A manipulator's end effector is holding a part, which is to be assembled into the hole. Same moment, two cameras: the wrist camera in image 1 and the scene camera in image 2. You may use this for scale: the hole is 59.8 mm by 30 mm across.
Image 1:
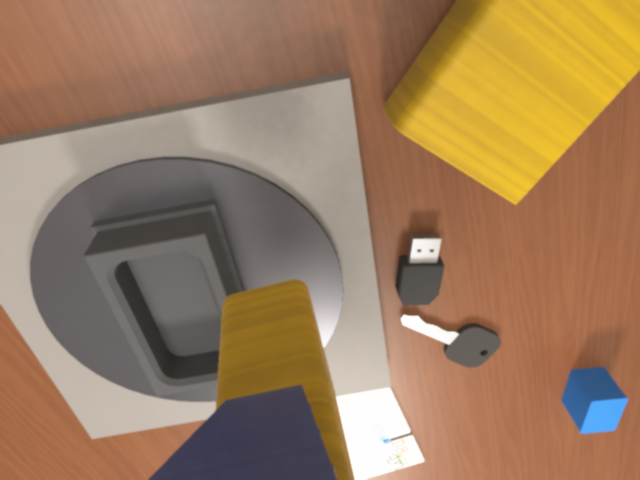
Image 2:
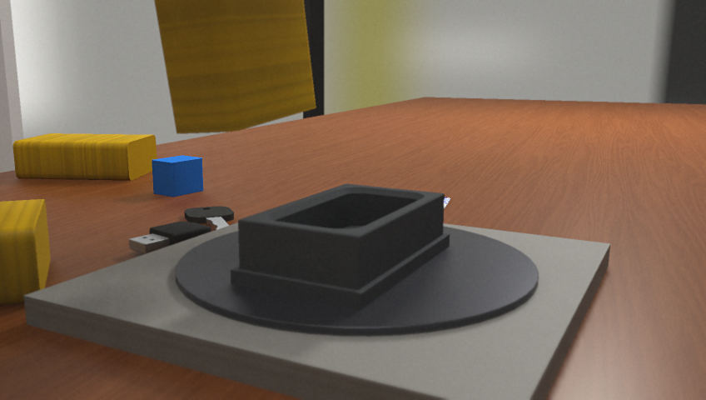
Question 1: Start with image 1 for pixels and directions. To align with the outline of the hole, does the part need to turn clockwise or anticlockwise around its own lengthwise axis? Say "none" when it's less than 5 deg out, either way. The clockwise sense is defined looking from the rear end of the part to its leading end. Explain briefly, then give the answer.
Across its leading end, its midline runs from (244, 368) to (323, 348)
Matched to the hole, that would run from (244, 367) to (323, 348)
So it's rolled about 1° anticlockwise
So: none
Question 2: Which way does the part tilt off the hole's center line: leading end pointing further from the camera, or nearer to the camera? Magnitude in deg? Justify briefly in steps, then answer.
Leading end at (284, 358)
10 mm back along its center line: (286, 379)
If it were straight, that would be at (284, 382)
The difference has a component of 2.5 px nearer to the camera
At about 2.34 px/mm, that's 2.5 / 2.34 = 1.1 mm
Its rear end leans asin(1.1 / 10) = 6° that way, so its leading end points further from the camera
So: further, 6 deg
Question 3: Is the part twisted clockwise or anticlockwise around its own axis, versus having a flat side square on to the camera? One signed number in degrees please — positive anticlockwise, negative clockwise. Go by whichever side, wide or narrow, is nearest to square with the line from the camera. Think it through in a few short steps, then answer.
Across its leading end, its midline runs from (244, 368) to (323, 348)
Square to the camera, that would run from (243, 363) to (324, 352)
So it's rolled about 9° anticlockwise
So: 9
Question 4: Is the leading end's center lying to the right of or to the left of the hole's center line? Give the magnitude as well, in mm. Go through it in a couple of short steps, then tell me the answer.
Leading end at (284, 358), hole at (178, 324)
Gap along the axis ≈ 27.1 mm
Pushed straight in, it lands at (283, 303)
Its miss has a component of 102.0 px to the right
Scale that way ≈ 2.75 px/mm
Offset = 102.0 / 2.75 = 37.1 mm
So: right, 37.1 mm
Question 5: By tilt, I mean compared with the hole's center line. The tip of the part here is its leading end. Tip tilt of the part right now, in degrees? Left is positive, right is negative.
+3°
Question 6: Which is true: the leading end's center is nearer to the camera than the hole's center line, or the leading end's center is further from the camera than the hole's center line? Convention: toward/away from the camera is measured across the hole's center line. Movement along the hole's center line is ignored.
nearer
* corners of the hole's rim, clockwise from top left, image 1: (106, 267), (193, 251), (238, 372), (165, 385)
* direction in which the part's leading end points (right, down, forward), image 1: [-0.14, -0.45, 0.88]
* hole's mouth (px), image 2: (351, 205)
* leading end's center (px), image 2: (251, 119)
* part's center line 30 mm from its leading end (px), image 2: (239, 33)
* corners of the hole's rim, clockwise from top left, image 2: (264, 217), (351, 186), (424, 194), (350, 229)
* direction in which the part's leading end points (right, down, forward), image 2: [0.10, 0.96, 0.25]
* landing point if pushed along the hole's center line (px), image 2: (253, 194)
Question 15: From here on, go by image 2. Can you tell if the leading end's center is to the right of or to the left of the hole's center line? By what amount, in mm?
left, 34.4 mm
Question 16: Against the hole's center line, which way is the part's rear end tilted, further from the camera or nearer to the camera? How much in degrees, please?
nearer, 2 deg
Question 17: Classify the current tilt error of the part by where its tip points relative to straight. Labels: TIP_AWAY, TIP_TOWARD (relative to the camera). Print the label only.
TIP_AWAY
